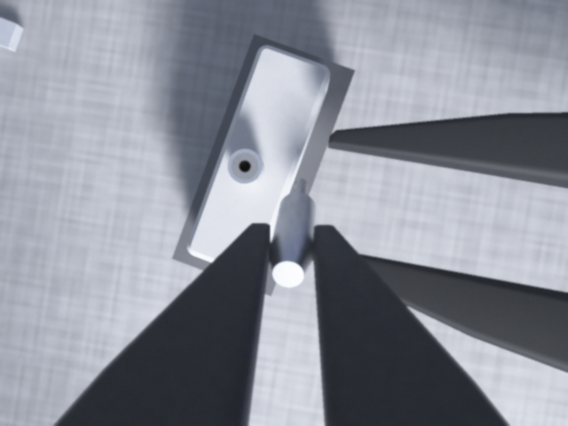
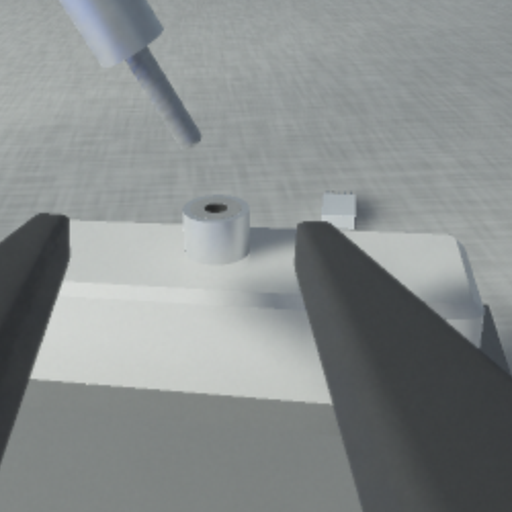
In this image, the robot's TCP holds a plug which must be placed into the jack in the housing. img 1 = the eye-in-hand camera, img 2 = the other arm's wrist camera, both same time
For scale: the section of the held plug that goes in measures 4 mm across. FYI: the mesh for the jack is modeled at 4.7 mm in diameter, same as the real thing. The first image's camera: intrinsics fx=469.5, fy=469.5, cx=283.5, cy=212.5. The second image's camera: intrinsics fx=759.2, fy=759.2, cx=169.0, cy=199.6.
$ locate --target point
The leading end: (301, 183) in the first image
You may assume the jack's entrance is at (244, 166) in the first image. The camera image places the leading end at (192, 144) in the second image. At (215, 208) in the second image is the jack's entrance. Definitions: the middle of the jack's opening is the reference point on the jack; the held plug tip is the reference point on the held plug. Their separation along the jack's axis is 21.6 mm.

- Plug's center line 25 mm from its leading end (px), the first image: (295, 220)
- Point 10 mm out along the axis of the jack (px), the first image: (241, 163)
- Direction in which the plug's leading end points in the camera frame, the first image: [0.09, -0.47, 0.88]
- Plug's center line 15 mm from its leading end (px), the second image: (143, 64)
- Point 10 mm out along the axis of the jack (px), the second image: (214, 160)
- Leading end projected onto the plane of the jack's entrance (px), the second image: (198, 263)
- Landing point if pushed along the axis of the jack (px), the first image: (301, 186)
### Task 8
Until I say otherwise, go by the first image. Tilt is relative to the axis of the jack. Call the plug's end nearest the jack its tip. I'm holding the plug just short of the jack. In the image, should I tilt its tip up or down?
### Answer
Down
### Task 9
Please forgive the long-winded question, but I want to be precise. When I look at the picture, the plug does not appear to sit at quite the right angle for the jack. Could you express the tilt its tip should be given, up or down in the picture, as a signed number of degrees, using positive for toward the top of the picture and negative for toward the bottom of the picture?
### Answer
-27°
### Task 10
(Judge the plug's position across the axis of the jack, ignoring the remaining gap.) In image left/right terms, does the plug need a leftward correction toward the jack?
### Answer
Yes
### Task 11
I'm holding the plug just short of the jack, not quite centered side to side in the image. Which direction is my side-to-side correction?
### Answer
Leftward.
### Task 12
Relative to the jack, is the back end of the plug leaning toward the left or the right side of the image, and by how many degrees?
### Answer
Toward the left side, 3 degrees
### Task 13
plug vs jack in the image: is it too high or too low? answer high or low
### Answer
low
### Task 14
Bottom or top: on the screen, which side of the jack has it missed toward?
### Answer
bottom
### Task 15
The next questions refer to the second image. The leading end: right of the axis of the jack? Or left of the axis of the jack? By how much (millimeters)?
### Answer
4 mm left
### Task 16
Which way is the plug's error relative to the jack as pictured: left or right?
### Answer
Left
